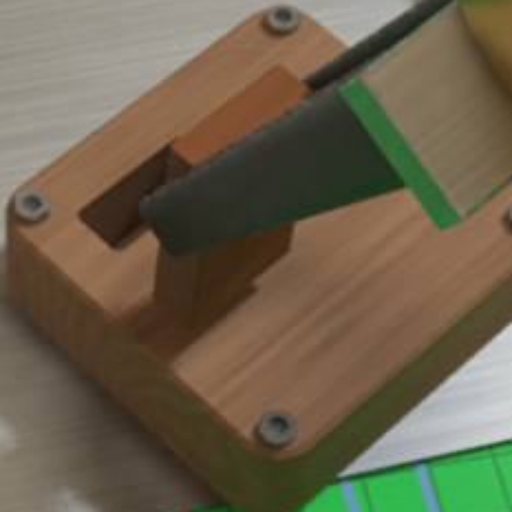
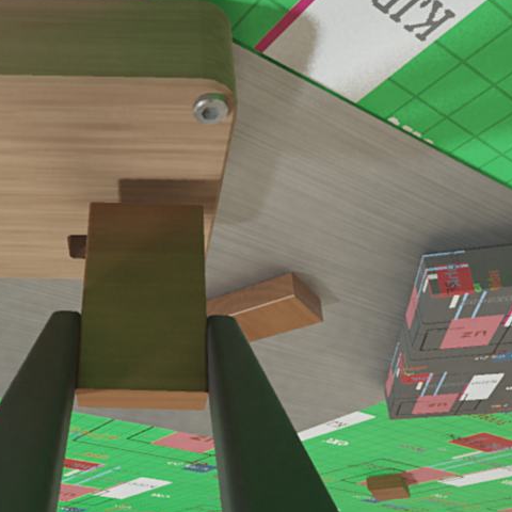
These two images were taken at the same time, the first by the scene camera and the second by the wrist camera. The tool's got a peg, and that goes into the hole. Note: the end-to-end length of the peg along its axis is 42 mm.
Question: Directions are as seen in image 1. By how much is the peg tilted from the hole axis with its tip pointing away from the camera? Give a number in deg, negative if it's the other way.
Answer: 0
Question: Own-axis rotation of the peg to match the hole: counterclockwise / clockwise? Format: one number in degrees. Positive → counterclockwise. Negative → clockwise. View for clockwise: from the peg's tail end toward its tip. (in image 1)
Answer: 0
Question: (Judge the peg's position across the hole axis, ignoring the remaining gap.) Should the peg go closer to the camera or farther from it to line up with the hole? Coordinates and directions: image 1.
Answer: Farther
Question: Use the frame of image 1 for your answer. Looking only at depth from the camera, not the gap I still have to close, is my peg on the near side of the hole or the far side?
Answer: It's on the near side.
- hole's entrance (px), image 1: (149, 192)
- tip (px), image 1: (221, 272)
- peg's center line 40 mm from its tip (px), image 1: (245, 127)
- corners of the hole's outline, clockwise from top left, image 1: (73, 214), (180, 133), (224, 171), (117, 254)
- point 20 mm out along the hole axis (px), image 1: (154, 123)
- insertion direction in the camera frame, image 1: [-0.06, 0.60, 0.79]
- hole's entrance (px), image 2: (118, 247)
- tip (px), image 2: (146, 217)
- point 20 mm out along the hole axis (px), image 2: (117, 318)
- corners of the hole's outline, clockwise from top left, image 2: (66, 234), (171, 236), (168, 260), (69, 258)
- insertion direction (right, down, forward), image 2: [0.01, -0.89, 0.45]
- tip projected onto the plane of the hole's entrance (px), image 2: (146, 189)
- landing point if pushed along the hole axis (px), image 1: (218, 296)
